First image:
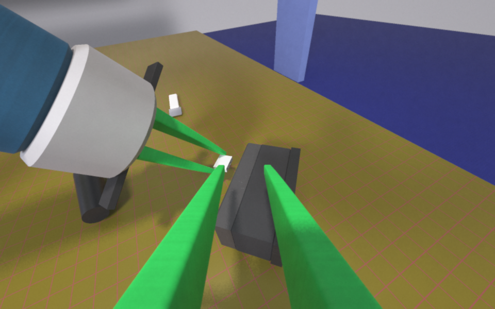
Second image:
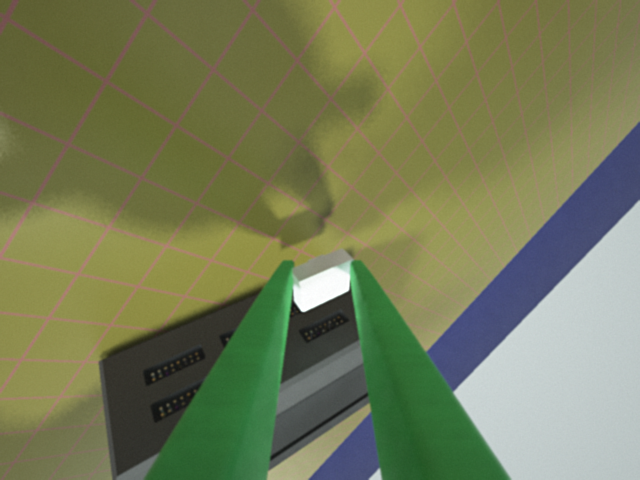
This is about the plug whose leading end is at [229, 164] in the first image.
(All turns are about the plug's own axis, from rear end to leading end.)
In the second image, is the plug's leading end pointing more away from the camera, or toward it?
Away
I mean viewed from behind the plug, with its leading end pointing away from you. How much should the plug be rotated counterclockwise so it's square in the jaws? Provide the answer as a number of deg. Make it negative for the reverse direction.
-32
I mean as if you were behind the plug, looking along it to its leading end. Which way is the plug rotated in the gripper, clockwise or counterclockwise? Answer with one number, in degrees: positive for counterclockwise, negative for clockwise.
32
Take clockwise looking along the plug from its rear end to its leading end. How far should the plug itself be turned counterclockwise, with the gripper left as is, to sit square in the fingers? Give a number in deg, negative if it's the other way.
-32
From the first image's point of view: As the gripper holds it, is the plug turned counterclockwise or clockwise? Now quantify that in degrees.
Clockwise, 32°
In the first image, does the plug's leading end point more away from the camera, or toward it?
Toward
